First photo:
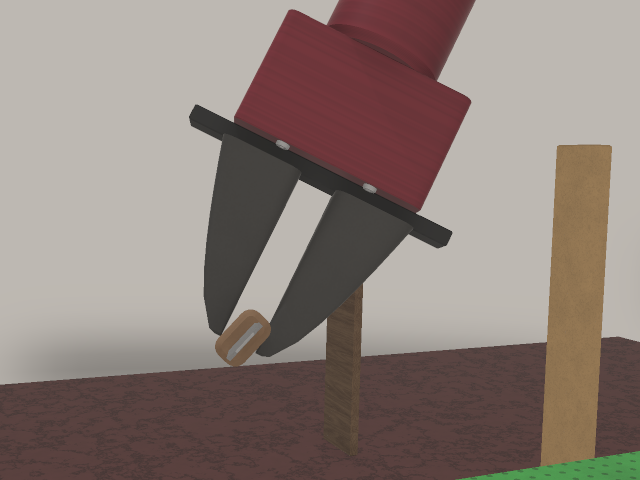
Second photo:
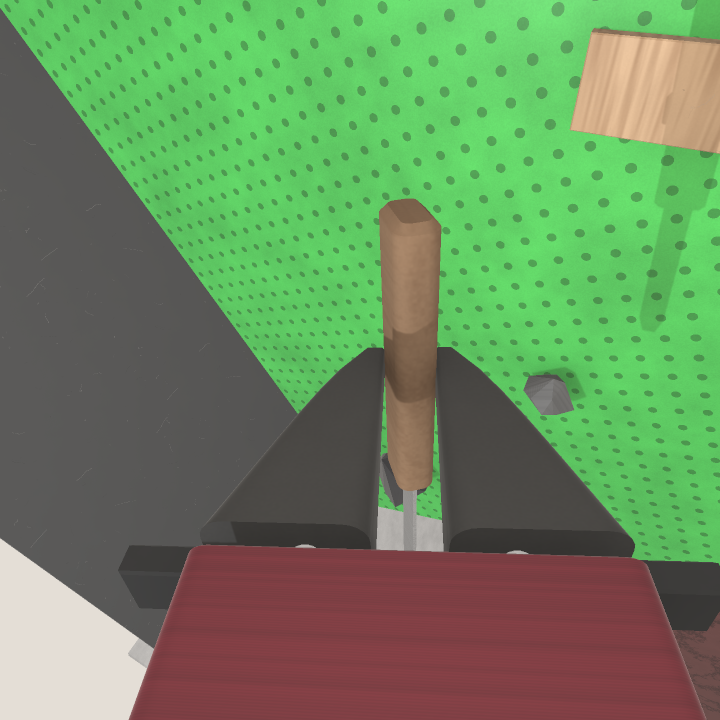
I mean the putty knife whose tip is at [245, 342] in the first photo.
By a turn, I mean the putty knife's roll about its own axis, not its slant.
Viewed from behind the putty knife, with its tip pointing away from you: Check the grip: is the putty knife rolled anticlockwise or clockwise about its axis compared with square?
anticlockwise
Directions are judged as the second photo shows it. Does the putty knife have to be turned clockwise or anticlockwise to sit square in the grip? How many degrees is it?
clockwise, 17°
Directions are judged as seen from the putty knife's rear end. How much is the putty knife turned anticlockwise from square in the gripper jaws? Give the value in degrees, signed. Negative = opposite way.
17
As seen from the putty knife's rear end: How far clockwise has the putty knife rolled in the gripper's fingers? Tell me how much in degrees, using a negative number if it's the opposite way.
-17
